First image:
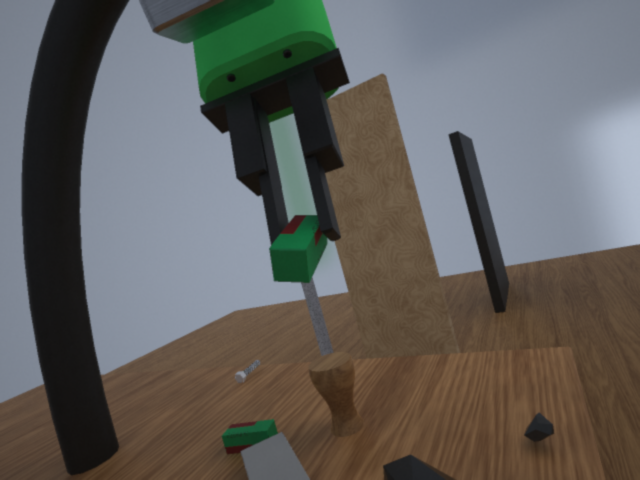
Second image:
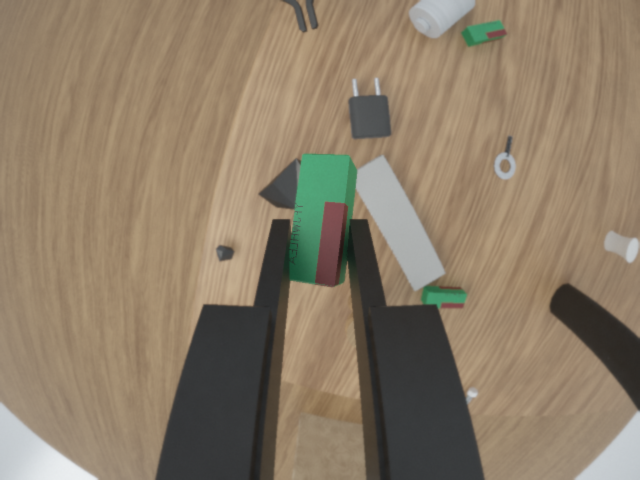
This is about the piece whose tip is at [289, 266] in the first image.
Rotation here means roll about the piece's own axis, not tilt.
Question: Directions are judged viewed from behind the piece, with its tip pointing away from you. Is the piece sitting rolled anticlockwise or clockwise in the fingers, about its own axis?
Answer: anticlockwise
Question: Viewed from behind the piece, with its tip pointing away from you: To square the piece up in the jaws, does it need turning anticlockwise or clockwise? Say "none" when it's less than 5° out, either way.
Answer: clockwise
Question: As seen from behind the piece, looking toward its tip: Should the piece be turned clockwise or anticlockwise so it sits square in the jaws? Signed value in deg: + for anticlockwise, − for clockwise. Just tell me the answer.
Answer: -16
